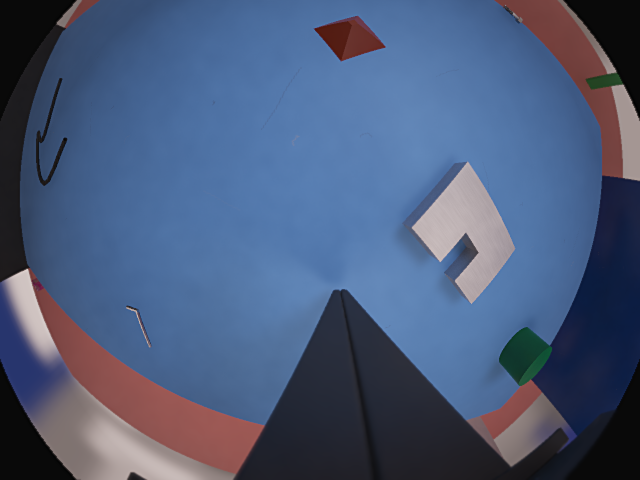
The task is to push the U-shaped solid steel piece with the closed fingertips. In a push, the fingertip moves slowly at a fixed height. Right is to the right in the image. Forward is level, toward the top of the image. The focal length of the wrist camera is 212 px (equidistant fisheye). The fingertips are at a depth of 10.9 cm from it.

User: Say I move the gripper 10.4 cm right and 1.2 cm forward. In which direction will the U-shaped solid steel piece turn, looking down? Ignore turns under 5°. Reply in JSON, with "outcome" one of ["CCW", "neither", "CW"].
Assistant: {"outcome": "CCW"}
